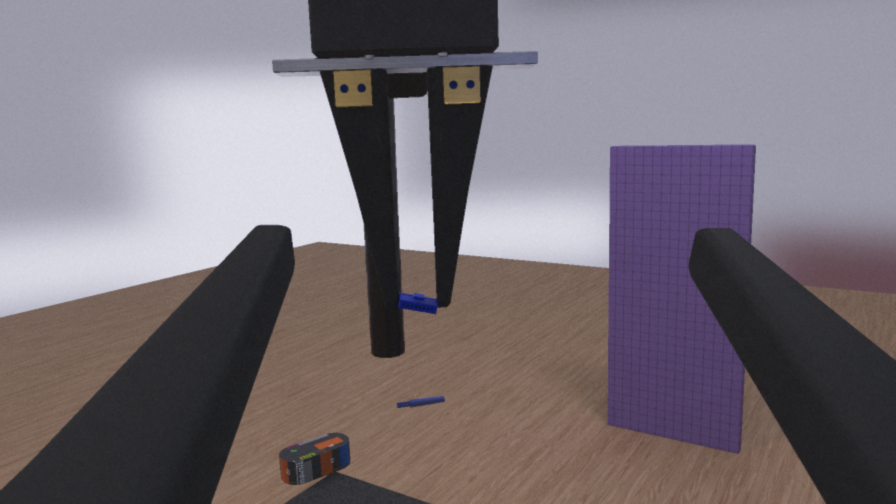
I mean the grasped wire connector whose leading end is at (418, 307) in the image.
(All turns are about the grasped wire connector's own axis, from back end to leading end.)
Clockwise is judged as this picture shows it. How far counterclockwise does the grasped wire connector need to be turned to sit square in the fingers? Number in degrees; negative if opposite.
13
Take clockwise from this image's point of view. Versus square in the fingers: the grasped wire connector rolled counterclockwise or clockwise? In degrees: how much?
13° clockwise
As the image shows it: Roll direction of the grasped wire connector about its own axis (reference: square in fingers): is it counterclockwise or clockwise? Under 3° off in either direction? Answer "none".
clockwise
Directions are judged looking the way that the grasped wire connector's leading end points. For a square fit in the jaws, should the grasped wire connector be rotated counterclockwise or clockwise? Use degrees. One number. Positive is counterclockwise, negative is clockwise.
-13
